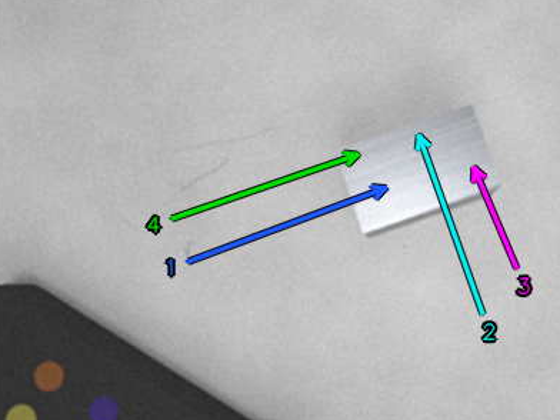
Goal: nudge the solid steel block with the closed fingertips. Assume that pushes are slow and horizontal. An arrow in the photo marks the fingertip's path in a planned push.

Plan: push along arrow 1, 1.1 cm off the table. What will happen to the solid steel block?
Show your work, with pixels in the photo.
The push goes from (188, 261) to (385, 188).
In the photo, it goes mostly right.
The center of mass is at (417, 174).
The push's line passes through the center of mass.
Pushing right, through the center of mass, slides it with almost no turn.
Answer: It slides along with almost no turn.
